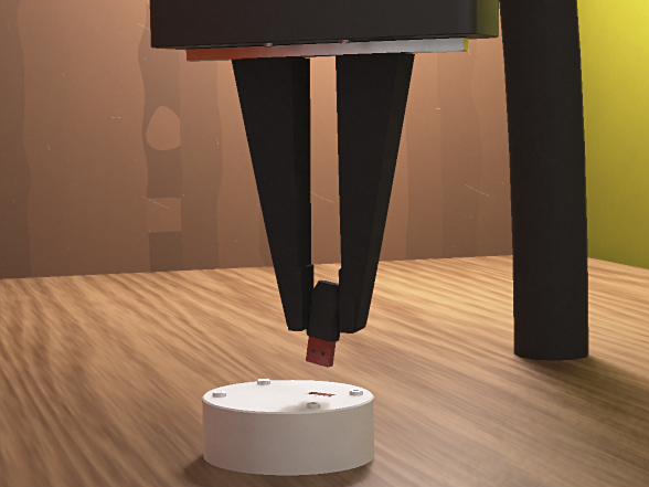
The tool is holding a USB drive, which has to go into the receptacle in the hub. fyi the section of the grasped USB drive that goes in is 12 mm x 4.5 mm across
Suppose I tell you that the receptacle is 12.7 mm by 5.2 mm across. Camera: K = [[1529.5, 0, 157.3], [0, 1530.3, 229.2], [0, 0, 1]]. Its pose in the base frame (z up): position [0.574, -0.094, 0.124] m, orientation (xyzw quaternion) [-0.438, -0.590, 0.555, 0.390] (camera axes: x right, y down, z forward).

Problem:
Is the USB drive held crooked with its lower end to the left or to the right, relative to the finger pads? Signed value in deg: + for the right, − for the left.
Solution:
-9
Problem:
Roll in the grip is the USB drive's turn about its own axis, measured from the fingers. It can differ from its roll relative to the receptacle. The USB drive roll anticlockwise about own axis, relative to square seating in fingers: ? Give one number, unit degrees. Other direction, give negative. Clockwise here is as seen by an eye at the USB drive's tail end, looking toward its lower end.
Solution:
-14
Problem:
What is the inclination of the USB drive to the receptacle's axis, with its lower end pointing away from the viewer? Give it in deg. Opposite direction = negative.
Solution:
+4
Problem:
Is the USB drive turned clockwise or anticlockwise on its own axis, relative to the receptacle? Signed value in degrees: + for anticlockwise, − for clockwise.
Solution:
0
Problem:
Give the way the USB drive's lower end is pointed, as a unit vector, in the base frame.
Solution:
[-0.03, -0.15, -0.99]
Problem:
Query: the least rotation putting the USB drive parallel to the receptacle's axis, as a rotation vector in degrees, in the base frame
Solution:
[9, -2, 0]
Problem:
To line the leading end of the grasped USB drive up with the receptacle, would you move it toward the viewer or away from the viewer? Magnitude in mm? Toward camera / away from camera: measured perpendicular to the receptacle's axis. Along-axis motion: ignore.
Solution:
Hard to tell from this view: probably between 6.0 mm toward and 6.0 mm away. I'd look again from closer, or from another side.
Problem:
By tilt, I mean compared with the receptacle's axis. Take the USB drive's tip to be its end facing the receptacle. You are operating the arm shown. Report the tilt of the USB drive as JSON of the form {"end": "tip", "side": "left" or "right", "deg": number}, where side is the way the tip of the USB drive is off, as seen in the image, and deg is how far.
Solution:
{"end": "tip", "side": "left", "deg": 8}
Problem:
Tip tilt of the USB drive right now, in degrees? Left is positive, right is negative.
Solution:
+8°
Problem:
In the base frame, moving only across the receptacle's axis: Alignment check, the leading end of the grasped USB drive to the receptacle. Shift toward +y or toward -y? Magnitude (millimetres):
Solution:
+y, 0.5 mm
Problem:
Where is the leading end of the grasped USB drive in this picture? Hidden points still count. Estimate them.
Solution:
(319, 363)
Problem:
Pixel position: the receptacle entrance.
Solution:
(321, 394)
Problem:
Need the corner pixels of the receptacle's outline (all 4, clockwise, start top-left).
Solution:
(306, 393), (312, 391), (336, 394), (330, 396)
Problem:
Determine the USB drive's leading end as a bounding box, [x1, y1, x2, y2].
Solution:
[305, 360, 333, 367]
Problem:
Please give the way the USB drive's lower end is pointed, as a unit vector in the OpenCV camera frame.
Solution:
[-0.11, 0.98, 0.16]
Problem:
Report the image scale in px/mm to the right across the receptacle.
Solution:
2.2
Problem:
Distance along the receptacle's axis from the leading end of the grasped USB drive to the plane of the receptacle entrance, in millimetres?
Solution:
14.0 mm
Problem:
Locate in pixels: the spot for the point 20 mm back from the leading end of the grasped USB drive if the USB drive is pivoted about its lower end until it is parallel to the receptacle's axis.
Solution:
(318, 319)
